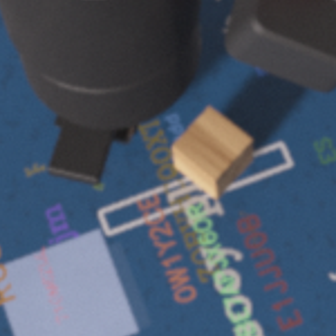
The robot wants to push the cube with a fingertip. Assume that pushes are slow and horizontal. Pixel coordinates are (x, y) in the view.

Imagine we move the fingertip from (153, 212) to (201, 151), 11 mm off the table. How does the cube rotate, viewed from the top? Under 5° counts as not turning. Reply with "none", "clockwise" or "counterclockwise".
clockwise
